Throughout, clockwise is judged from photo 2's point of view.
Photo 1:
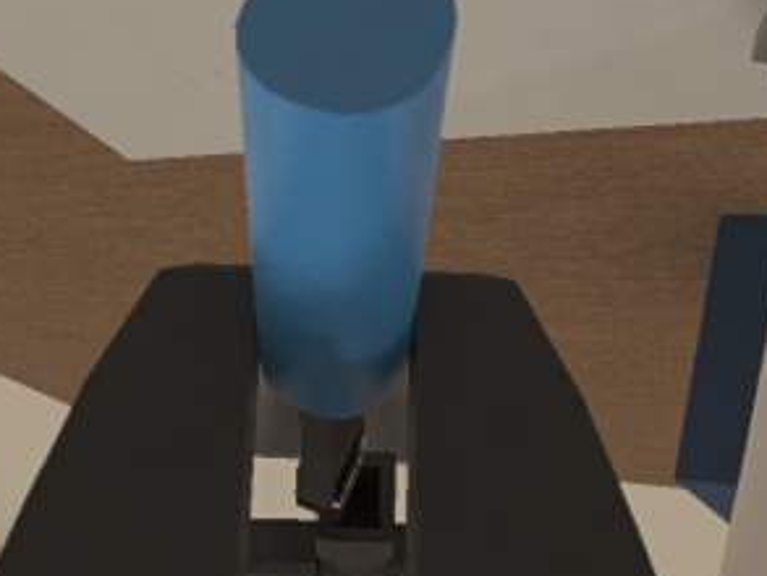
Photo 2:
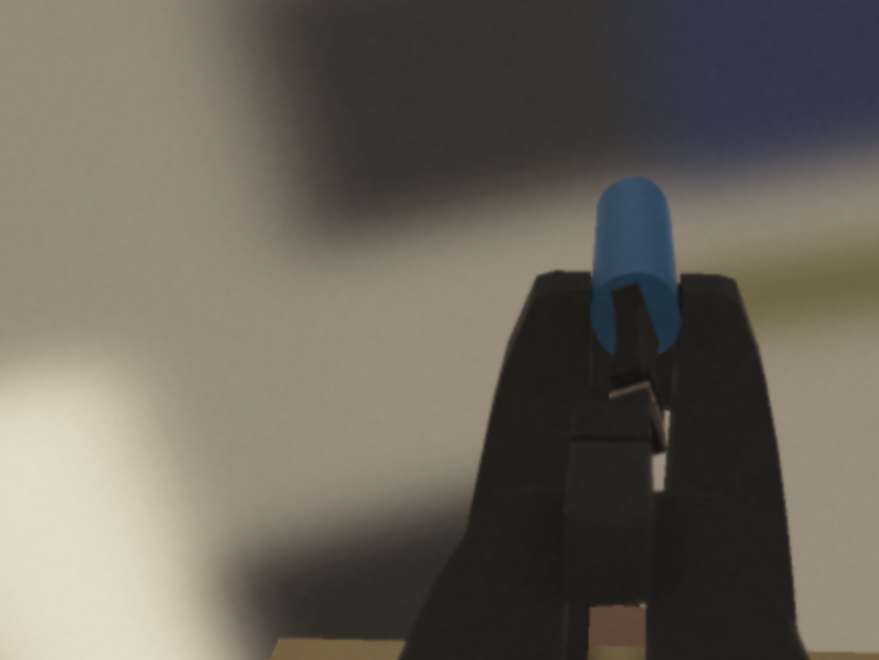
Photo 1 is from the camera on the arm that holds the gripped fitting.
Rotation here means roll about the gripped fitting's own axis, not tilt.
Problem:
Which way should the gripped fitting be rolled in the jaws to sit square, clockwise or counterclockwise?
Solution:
Clockwise
